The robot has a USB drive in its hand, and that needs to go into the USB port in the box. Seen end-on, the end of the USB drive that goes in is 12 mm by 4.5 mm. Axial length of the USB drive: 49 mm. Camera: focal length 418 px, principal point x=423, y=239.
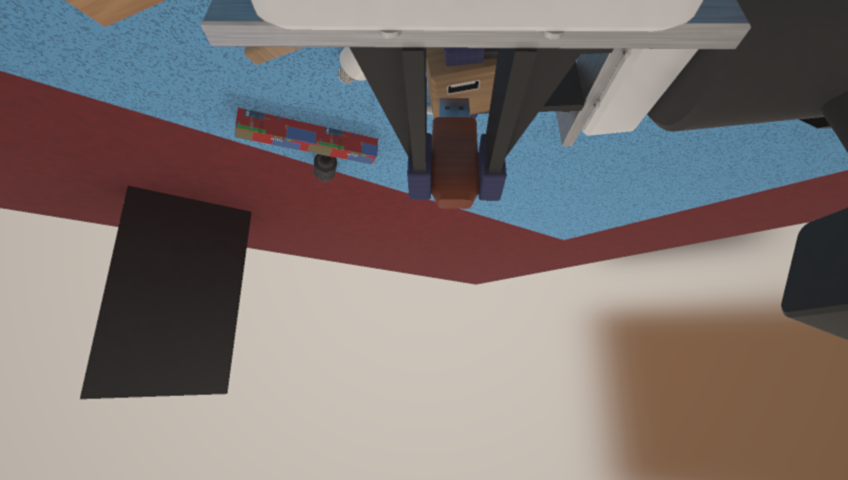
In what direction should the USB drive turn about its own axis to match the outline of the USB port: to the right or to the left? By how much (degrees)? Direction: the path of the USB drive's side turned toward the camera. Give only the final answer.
Left, 4 deg

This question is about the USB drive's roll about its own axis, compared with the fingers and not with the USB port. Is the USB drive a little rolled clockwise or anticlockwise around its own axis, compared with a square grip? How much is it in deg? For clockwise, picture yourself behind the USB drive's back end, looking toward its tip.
0 deg

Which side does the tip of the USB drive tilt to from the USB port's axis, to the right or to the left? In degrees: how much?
Right, 8 deg

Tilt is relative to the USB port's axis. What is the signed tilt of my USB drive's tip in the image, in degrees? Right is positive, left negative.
8°

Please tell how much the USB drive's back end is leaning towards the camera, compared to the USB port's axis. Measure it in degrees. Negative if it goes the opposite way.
14

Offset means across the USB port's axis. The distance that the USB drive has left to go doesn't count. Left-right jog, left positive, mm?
-4.9 mm

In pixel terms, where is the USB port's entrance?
x=463, y=87

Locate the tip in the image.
x=453, y=101

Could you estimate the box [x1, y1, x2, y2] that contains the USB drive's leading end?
[438, 97, 469, 106]

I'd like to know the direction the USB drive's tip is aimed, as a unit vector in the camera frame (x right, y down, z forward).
[0.03, -0.88, 0.48]

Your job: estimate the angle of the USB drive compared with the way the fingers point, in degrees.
90 deg

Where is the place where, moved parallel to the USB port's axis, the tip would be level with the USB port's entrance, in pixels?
x=451, y=89

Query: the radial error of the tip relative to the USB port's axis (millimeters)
5.0 mm
